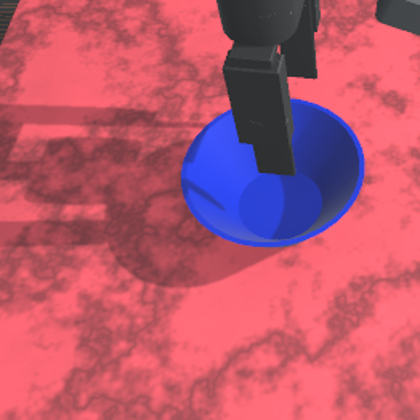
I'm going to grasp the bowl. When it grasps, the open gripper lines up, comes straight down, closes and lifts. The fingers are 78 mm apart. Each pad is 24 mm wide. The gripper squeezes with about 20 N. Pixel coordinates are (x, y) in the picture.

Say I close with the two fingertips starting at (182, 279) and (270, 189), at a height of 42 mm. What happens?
It swings in the fingers, since they grip too far from its center of mass.
